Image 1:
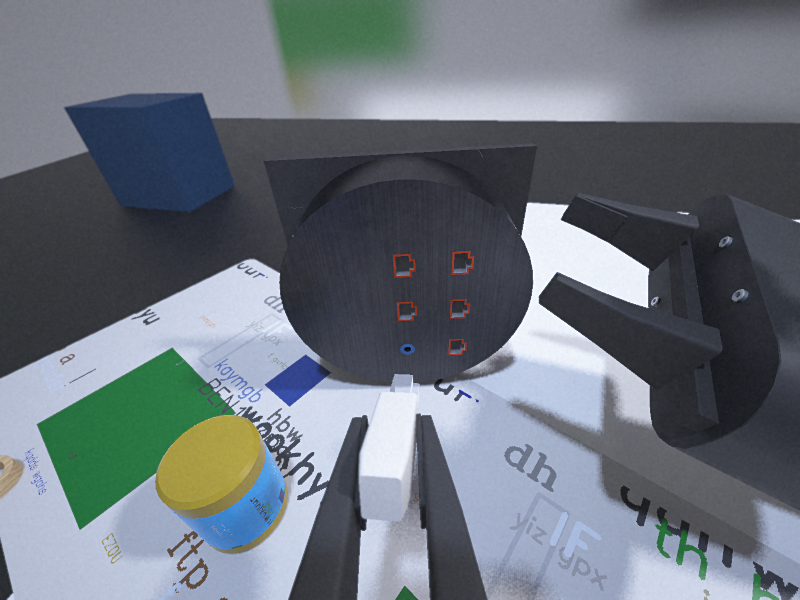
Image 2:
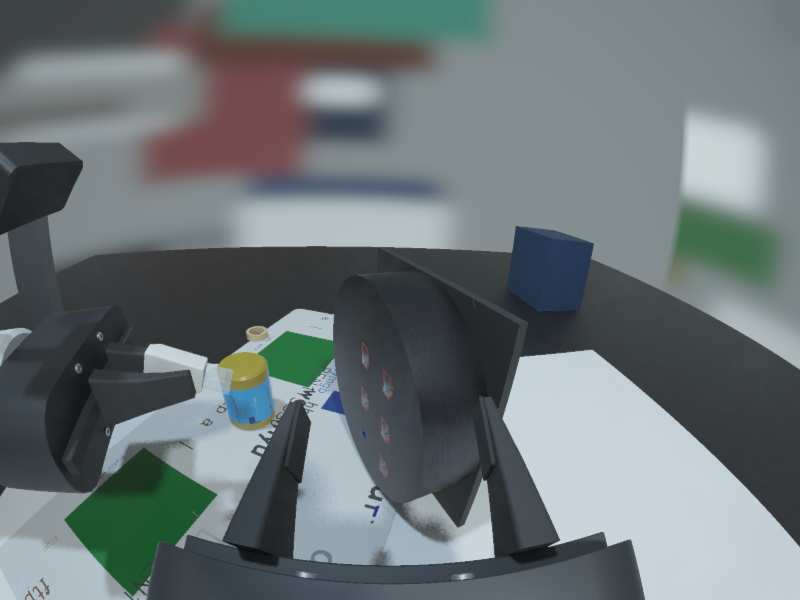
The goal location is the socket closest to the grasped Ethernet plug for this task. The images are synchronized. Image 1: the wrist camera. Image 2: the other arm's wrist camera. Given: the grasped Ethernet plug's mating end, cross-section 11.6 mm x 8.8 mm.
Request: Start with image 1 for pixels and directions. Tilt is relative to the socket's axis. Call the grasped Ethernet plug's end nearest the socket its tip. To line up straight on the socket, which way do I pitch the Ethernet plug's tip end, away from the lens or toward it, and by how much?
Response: Toward the lens, 21°
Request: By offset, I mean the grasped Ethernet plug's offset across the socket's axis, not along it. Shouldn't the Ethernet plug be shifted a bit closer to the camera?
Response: Yes
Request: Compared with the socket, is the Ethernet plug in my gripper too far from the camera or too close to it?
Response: It's too far from the camera.
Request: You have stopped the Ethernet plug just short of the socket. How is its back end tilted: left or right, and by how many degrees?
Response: Left, 7°
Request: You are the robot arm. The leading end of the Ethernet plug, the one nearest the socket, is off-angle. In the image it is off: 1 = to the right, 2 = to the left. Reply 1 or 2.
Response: 1
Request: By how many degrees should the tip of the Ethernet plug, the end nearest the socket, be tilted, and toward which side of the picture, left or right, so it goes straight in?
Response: 7° to the left
